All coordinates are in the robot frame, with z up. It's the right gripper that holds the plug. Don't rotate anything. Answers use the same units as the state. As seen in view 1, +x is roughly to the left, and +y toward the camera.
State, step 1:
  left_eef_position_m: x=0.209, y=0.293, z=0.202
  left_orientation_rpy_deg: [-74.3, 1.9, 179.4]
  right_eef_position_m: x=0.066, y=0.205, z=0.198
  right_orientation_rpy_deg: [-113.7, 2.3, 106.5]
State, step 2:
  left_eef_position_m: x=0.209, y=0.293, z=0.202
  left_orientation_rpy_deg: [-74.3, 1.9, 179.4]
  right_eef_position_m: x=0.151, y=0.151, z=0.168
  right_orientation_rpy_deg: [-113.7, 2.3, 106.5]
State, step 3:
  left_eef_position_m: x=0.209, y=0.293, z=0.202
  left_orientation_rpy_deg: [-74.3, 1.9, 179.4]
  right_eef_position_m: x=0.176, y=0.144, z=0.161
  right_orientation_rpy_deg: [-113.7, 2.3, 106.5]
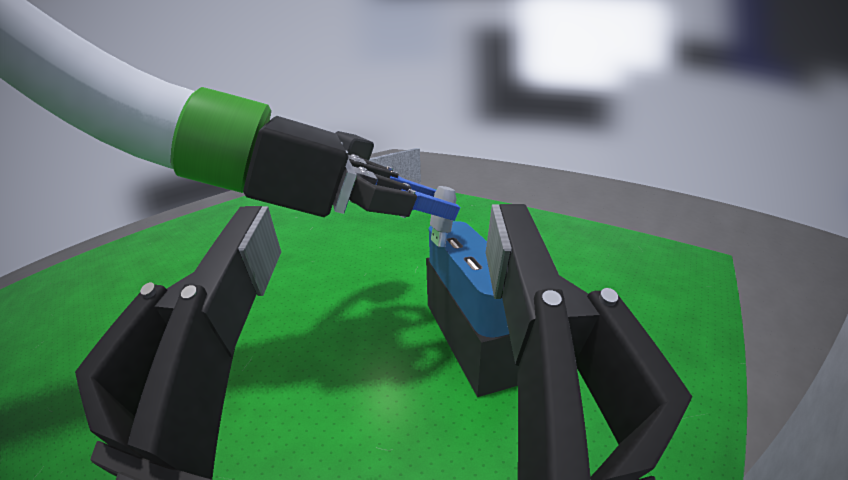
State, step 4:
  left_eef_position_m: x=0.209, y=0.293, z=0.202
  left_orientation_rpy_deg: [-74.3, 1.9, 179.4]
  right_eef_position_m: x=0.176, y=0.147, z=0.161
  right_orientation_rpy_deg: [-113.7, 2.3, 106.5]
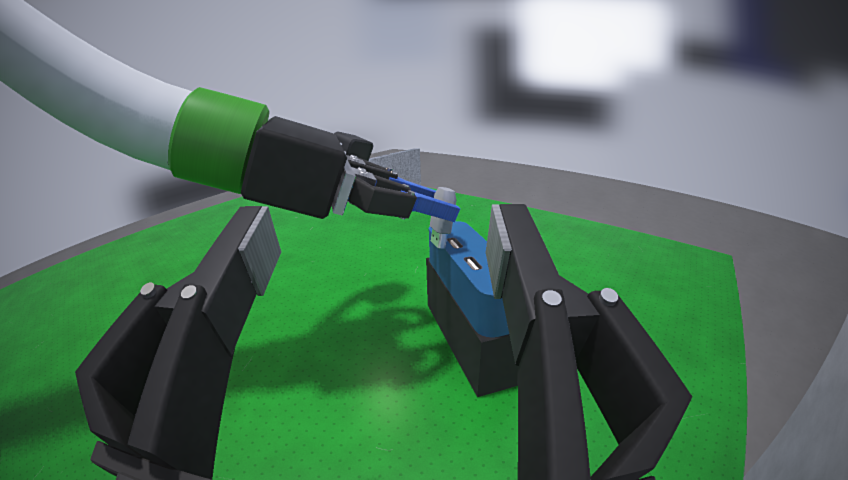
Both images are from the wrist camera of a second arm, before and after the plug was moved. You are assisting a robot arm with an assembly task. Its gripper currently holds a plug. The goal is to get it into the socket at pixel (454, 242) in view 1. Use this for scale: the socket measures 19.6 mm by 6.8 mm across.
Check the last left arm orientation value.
[-74.3, 1.9, 179.4]
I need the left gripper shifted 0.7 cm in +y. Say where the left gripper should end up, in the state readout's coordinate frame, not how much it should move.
x=0.209, y=0.300, z=0.202
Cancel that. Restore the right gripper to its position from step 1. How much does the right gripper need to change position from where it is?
x=-0.110, y=0.058, z=0.037
